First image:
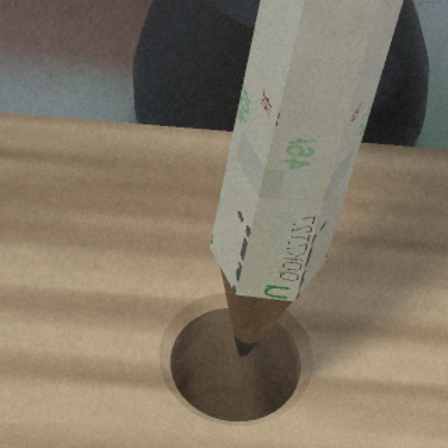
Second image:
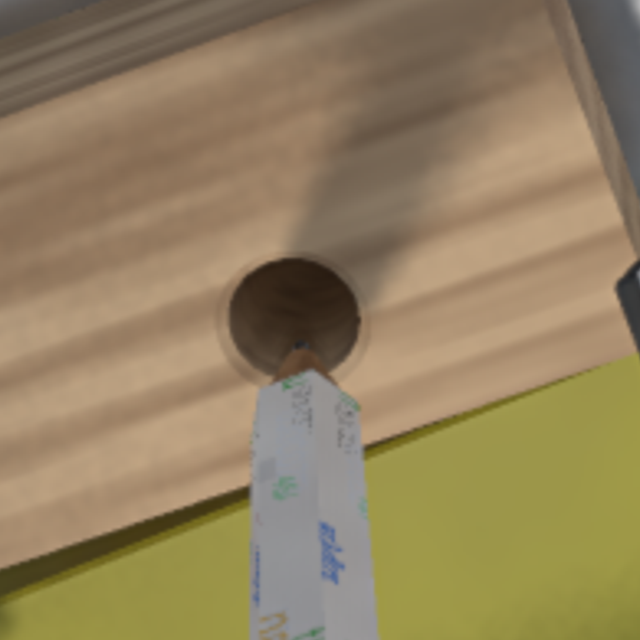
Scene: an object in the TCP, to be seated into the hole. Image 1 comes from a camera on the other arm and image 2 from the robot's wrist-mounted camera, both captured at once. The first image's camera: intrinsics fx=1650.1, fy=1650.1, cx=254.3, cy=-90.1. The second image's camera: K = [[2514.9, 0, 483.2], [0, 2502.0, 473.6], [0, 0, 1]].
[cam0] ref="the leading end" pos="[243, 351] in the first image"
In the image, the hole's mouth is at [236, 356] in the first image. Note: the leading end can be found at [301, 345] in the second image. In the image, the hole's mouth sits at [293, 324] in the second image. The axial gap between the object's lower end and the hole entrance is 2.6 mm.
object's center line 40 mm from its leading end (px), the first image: [318, 54]
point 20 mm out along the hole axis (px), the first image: [253, 213]
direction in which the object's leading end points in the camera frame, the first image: [-0.13, 0.70, 0.71]
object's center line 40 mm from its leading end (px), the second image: [310, 570]
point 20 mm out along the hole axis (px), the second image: [275, 416]
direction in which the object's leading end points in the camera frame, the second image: [-0.08, -0.45, 0.89]
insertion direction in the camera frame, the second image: [0.00, -0.42, 0.91]
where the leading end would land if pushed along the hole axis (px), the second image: [303, 334]
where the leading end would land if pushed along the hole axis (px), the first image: [240, 368]
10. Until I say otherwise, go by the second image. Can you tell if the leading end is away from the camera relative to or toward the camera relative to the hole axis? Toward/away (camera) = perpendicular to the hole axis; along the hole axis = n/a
away
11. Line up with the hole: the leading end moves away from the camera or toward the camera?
toward
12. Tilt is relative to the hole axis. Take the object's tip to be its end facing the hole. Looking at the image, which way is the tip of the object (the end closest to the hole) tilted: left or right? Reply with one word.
left
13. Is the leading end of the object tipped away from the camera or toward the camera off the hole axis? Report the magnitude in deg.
toward, 1°
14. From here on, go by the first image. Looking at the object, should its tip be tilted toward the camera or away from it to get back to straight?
toward
